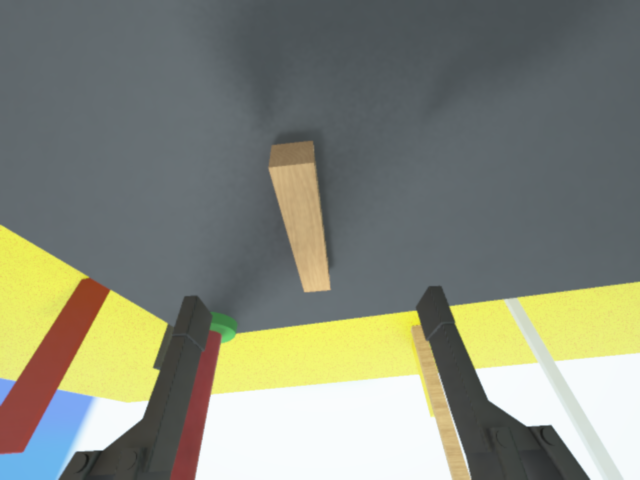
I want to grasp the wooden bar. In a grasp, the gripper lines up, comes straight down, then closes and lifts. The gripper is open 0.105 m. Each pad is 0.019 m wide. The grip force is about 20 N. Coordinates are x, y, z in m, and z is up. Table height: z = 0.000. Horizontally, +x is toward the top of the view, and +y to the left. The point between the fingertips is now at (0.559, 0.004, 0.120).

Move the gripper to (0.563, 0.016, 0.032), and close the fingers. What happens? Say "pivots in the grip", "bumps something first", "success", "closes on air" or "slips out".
closes on air
